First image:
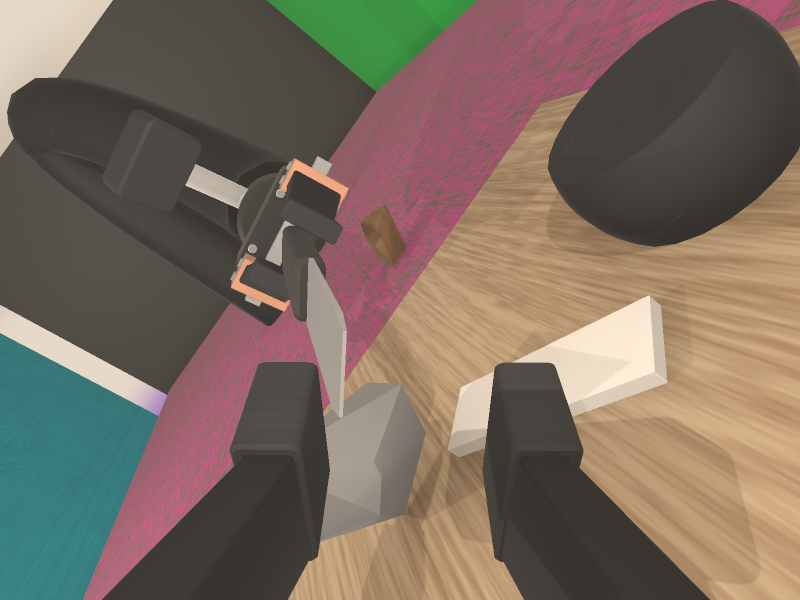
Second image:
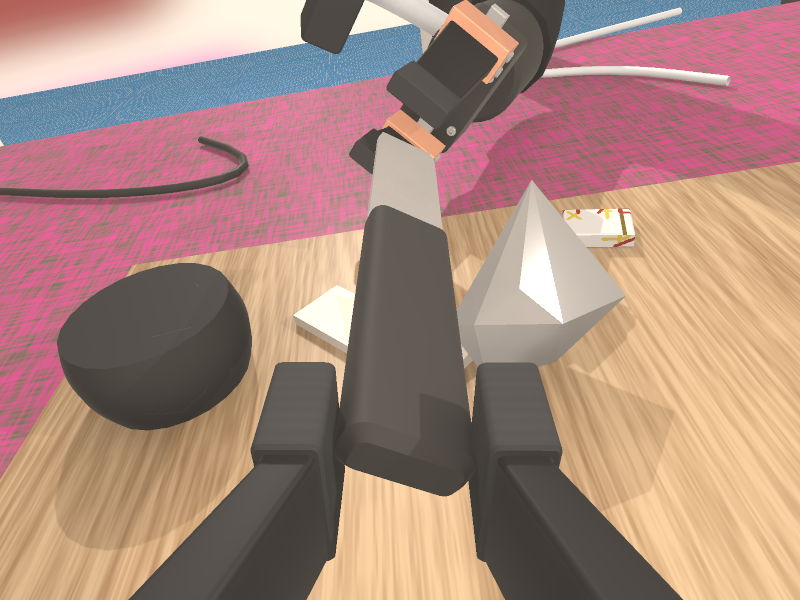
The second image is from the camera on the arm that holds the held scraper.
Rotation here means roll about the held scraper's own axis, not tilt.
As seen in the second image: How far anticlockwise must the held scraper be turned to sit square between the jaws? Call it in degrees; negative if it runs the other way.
25
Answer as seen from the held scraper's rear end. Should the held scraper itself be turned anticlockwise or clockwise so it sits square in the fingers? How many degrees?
25 degrees anticlockwise
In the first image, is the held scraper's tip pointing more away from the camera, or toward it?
toward
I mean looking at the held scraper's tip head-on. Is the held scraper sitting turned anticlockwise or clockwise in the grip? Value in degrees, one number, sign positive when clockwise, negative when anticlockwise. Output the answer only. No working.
-25
